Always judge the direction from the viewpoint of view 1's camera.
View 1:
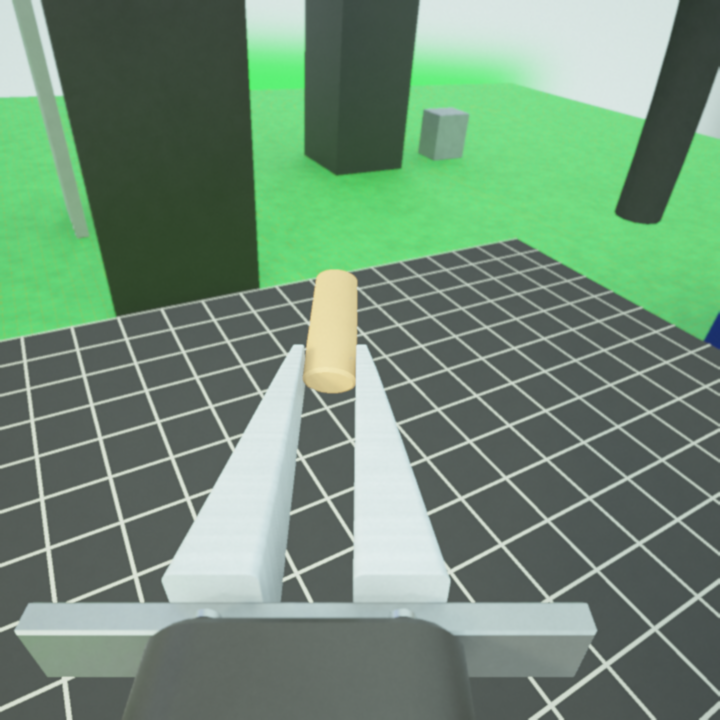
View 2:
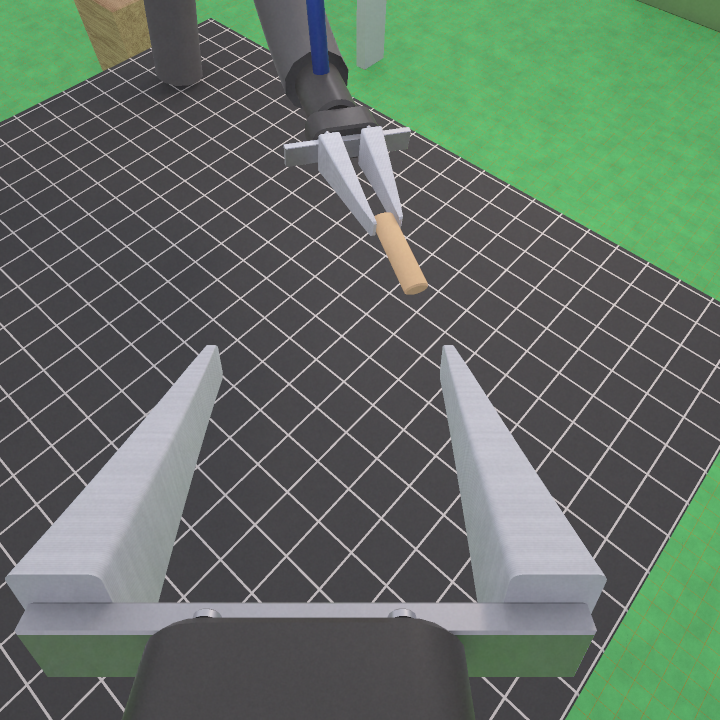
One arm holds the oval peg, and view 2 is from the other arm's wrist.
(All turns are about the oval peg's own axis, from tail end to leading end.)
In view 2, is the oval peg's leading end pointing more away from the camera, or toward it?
Toward
